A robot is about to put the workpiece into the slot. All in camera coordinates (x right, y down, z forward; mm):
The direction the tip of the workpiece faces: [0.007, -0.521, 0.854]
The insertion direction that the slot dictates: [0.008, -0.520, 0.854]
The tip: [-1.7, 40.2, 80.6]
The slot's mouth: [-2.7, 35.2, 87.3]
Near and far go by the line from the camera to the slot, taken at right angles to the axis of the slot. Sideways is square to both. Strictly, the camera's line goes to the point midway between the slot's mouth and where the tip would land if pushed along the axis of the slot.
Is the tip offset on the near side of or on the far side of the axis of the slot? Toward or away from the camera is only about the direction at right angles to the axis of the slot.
Far side

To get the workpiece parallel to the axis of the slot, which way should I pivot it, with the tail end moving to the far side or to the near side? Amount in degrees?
0°

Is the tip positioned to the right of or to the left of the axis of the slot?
Right

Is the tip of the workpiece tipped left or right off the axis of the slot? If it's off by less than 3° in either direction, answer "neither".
neither
